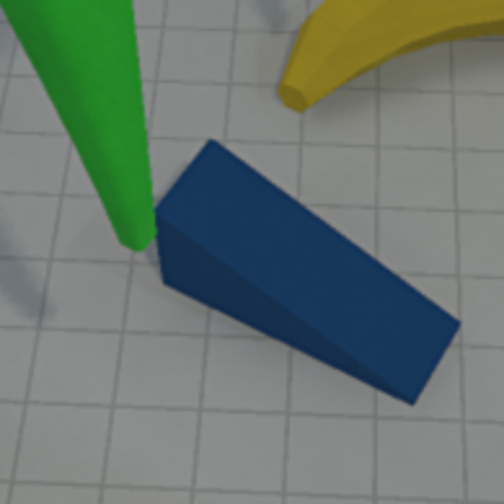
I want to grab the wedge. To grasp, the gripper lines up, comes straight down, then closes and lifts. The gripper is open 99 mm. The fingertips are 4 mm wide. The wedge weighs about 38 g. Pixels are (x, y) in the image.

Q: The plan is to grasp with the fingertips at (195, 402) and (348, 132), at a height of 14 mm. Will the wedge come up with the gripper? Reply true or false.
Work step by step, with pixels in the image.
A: Way in: clear.
The fingers overlap it by 10 mm from their tips.
Width at the pads: 28 mm
Once gripped, the pads press on it about 5° from head-on.
Weight: about 38 g
Center of mass: (275, 266), 1 mm horizontally from the middle of where it's gripped
The pads can hold that.
Answer: true
